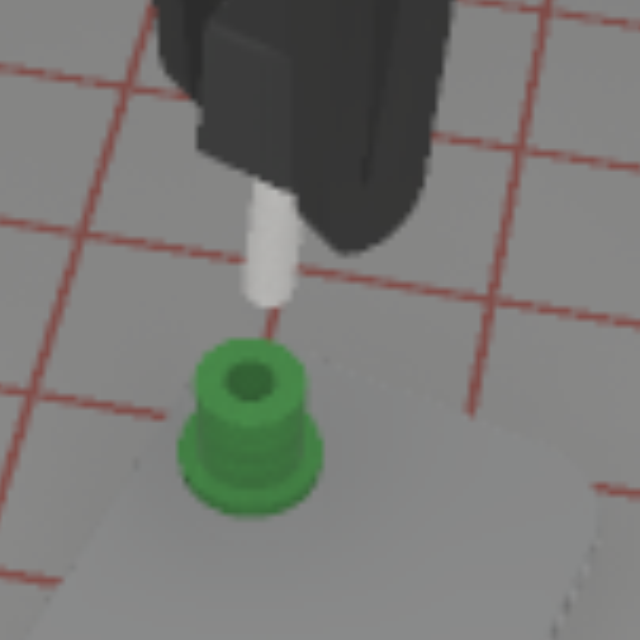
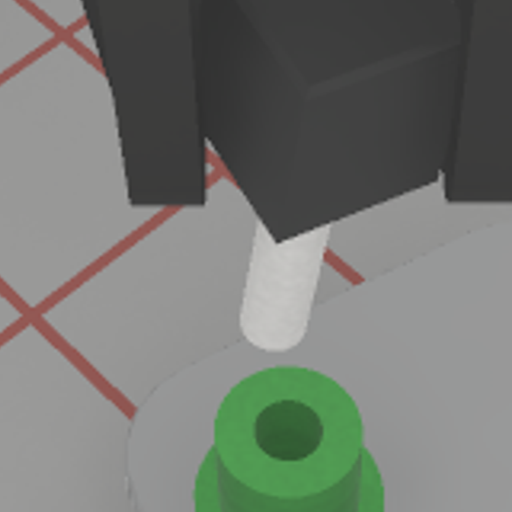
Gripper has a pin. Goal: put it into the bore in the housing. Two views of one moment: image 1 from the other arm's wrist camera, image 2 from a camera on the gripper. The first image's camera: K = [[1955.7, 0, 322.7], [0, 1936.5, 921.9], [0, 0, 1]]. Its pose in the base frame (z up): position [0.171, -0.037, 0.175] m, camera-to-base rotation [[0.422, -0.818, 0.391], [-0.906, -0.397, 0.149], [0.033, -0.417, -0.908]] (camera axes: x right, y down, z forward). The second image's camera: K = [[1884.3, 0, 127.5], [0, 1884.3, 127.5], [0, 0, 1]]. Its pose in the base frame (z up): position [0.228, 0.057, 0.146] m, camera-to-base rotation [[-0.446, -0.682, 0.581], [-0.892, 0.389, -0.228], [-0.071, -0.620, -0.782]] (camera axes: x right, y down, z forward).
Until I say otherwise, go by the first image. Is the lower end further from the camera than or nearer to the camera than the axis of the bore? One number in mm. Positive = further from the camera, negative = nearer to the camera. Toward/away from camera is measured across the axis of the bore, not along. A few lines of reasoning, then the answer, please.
The first image: lower end at [268, 286], bore at [250, 381]
The second image: lower end at [272, 322], bore at [288, 430]
Let g be the gap along the axis, d the offset away from the first image's camera, and s the offset to the right in the first image
s ≈ 1.7 mm
In the first image it looks 9.0 mm out along the axis: 0.65 g + 0.76 d = 9.0
In the second image it looks -1.1 mm across the axis (right is positive): -0.82 d + 0.58 s = -1.1
Solving: g = 10.9 mm, d = 2.5 mm
So: 2.5

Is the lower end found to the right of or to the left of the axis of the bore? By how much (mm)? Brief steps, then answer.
Lower end at [268, 286], bore at [250, 381]
Gap along the axis ≈ 11.0 mm
Pushed straight in, it lands at [267, 362]
Its miss has a component of 16.5 px to the right
Scale that way ≈ 9.81 px/mm
Offset = 16.5 / 9.81 = 1.7 mm
So: 1.7 mm right

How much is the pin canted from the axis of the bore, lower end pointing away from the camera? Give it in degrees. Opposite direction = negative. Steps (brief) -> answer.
If it were straight, the pin would be seen about 43° from end-on
It's seen about 37° from end-on
Its rear end leans 43 - 37 = 6° nearer to the camera, so its lower end points further from the camera
So: 6

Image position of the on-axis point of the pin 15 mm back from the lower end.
[281, 182]

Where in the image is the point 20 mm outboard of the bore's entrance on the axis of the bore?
[250, 237]

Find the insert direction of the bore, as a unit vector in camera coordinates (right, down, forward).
[-0.03, 0.42, 0.91]

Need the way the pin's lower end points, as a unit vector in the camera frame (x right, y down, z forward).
[-0.11, 0.32, 0.94]

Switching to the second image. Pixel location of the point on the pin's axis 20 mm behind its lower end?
[308, 158]

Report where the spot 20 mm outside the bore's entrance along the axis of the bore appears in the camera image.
[287, 286]

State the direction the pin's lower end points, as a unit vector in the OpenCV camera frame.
[-0.05, 0.62, 0.79]

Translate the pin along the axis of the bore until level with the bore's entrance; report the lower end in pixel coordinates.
[274, 398]

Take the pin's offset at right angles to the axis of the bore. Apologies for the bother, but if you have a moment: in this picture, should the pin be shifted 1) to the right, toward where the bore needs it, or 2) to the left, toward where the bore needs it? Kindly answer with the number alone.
1
